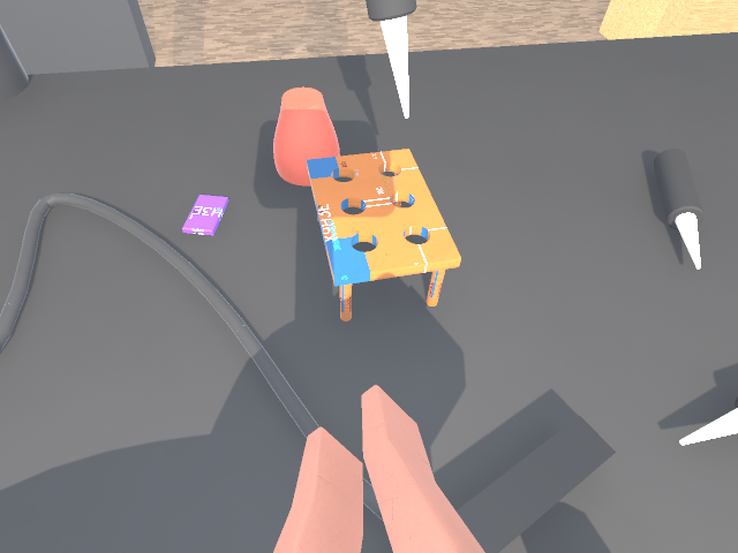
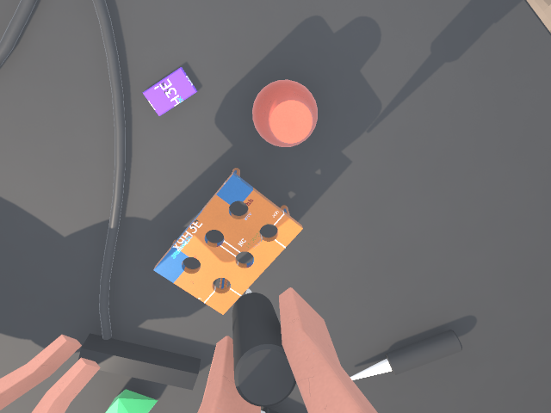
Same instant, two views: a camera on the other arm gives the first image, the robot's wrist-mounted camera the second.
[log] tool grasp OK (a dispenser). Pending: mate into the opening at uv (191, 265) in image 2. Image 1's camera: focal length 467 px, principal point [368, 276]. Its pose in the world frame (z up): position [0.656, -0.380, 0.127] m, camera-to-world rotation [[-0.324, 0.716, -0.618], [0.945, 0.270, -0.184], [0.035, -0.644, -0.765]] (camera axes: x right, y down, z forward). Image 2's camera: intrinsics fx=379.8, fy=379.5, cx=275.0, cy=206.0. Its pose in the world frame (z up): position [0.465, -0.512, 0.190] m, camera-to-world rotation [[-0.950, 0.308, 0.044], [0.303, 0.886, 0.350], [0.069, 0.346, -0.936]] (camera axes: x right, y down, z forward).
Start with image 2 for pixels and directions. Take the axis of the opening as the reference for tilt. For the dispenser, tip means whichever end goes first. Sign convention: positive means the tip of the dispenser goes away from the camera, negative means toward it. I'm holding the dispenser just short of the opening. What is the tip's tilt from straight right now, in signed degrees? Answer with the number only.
19

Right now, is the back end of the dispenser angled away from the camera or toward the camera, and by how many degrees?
Toward the camera, 19 degrees

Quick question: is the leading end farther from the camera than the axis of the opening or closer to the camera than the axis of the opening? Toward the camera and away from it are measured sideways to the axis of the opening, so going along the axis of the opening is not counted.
Closer

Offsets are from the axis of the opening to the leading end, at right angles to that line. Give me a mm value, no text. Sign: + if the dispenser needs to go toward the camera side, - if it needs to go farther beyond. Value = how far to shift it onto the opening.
-11.6

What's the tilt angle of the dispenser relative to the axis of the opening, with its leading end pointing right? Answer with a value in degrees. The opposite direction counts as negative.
0

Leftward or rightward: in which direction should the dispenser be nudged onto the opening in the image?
Leftward
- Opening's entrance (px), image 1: [364, 242]
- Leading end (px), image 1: [407, 117]
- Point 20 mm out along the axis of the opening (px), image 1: [365, 204]
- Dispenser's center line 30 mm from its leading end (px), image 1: [395, 30]
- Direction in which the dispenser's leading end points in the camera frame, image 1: [0.19, 0.79, 0.58]
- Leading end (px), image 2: [248, 290]
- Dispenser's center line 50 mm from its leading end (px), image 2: [255, 325]
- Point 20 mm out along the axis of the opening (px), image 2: [185, 284]
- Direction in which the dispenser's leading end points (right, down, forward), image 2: [-0.12, -0.03, 0.99]
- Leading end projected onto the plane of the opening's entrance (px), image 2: [248, 254]
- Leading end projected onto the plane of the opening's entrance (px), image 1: [398, 194]
